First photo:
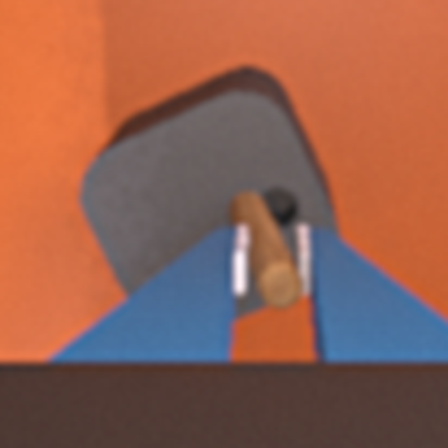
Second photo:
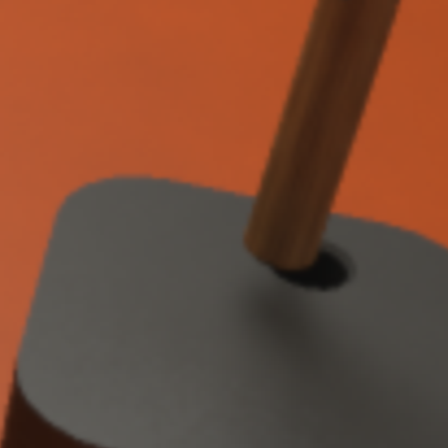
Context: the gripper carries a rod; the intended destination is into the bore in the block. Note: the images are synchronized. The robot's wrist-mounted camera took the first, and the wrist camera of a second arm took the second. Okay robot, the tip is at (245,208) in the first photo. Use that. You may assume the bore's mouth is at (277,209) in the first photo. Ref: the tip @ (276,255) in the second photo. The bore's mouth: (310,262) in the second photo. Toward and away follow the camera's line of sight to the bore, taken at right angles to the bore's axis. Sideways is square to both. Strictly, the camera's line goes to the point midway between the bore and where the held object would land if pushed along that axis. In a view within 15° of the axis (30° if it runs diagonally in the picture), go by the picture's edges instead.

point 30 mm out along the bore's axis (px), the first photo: (278,253)

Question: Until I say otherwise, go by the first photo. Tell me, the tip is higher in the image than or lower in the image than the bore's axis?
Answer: higher
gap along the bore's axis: 3.5 mm
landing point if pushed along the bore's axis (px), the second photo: (269,284)
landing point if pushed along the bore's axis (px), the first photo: (246,204)
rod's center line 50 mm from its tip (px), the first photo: (281,286)

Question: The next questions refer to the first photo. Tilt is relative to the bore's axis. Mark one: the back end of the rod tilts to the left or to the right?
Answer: right

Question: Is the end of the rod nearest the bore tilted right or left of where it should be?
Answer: left

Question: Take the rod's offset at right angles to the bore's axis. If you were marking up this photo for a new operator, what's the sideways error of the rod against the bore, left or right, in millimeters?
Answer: Left, 6.2 mm
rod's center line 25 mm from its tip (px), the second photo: (350,23)
